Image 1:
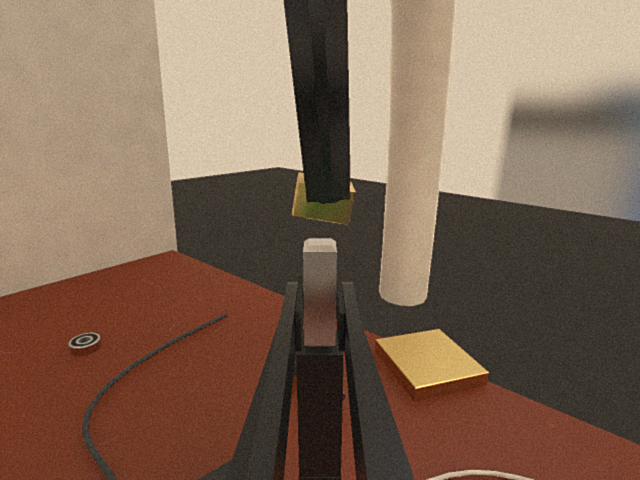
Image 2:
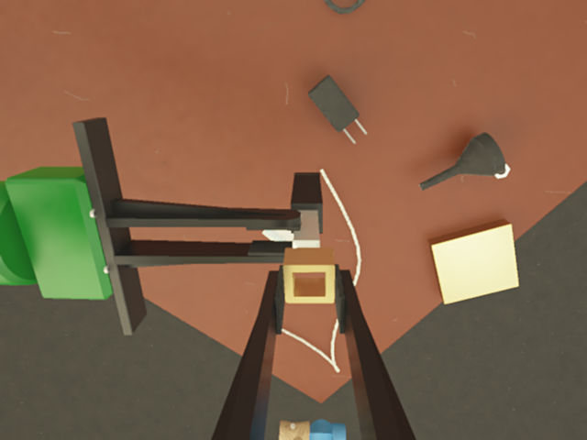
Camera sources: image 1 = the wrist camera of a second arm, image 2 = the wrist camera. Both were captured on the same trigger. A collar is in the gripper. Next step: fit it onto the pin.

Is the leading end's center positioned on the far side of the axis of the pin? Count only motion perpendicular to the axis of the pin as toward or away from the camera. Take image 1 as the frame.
yes
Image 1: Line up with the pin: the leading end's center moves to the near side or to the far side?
near side
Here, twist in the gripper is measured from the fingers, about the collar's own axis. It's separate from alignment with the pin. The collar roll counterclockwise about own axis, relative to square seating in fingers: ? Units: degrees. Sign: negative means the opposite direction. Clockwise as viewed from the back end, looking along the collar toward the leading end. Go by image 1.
0.2
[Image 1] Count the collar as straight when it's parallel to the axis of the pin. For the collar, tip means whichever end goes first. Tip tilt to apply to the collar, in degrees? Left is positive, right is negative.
-9.8°
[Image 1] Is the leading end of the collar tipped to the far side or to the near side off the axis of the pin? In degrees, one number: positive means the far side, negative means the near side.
0.9
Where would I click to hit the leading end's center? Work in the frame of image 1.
x=319, y=212
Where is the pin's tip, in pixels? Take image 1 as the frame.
x=319, y=241
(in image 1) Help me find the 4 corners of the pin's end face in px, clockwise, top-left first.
x=308, y=238, x=331, y=238, x=331, y=245, x=308, y=245
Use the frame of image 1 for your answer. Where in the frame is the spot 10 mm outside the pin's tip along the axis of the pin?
x=319, y=218
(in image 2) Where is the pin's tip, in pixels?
x=306, y=254
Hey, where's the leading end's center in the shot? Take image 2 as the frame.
x=309, y=266
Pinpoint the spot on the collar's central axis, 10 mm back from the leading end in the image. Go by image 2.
x=309, y=280
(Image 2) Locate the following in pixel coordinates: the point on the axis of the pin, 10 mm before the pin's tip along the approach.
x=306, y=264
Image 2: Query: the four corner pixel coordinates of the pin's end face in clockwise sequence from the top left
x=296, y=246, x=315, y=246, x=315, y=262, x=297, y=262
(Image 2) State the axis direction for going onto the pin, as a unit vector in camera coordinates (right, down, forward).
[0.04, -0.38, 0.92]
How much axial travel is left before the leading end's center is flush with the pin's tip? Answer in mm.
12 mm
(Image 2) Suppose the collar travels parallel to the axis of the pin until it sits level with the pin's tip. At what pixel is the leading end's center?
x=309, y=254
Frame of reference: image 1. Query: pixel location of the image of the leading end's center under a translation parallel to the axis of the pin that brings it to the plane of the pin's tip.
x=319, y=240
